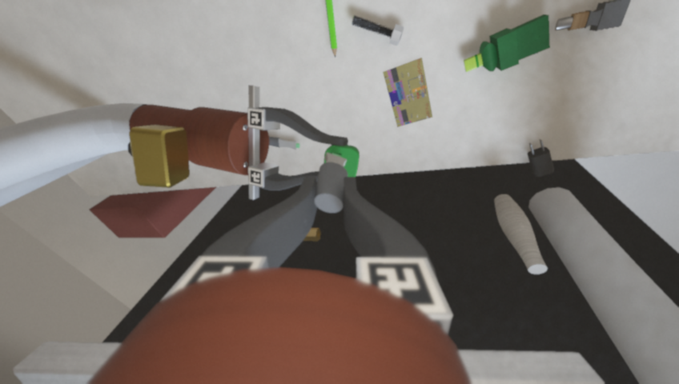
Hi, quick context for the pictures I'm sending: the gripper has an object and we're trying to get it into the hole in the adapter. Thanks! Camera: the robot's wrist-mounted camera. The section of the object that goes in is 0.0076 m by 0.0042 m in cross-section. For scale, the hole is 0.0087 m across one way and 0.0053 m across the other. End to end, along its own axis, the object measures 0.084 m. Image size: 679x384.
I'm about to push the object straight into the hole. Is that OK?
Not yet. Tilt the object's rear end 5.4 degrees left and 6.0 degrees up in the image, pivoting on its tip. Turn it 13.1 degrees counterclockwise, as seen from its rear end. Then guide it straight in.
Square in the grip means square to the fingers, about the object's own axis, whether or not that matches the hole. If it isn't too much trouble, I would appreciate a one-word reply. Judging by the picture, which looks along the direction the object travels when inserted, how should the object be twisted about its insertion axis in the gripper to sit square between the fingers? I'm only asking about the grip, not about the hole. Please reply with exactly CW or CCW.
CCW
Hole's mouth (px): [336, 156]
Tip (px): [336, 156]
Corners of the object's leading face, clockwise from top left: [332, 152], [341, 155], [339, 160], [330, 157]
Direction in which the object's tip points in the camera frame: [0.03, -0.40, 0.92]
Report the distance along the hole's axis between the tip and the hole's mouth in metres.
Unclear from nearly end-on: about 0.0000 to 0.0160 m. A side view would help.
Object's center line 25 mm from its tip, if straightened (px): [331, 162]
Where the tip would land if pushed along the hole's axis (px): [336, 156]
